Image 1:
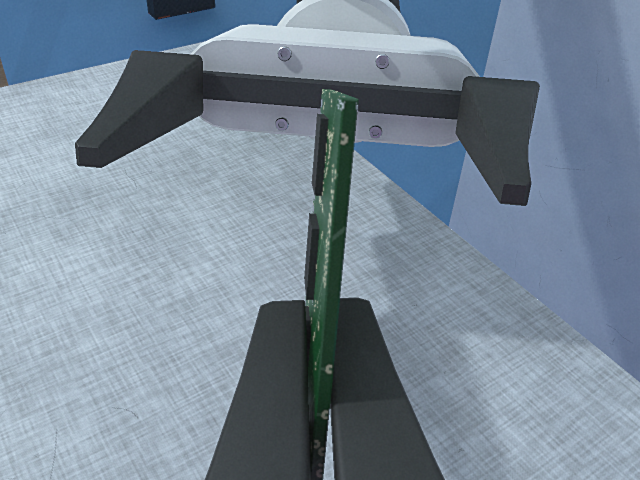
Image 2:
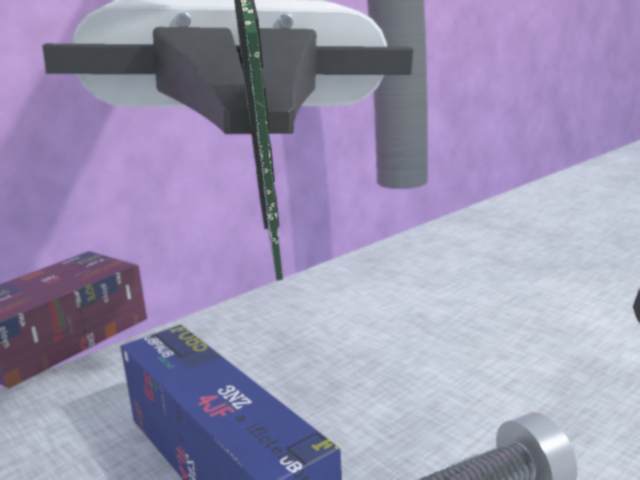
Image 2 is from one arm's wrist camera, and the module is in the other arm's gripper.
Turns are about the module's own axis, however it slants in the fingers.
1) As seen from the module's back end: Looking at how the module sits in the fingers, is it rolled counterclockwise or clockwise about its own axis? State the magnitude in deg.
7° clockwise
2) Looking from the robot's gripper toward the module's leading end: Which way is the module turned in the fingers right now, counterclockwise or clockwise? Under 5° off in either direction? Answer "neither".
Clockwise
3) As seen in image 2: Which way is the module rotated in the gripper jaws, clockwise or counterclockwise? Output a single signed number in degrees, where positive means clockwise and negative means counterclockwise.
-7
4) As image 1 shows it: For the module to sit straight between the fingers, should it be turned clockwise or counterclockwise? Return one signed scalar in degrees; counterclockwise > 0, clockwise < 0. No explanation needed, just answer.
+7
